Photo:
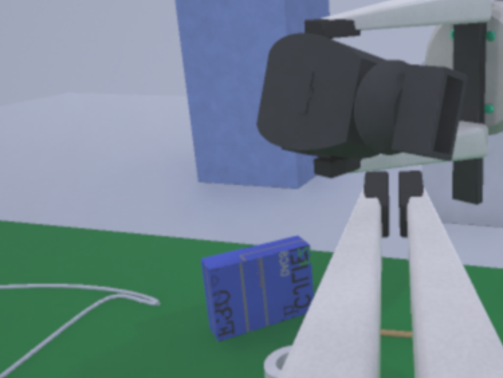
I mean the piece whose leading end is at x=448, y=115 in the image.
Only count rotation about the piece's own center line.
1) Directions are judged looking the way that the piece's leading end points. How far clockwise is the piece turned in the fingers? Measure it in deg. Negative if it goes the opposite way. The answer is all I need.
-18
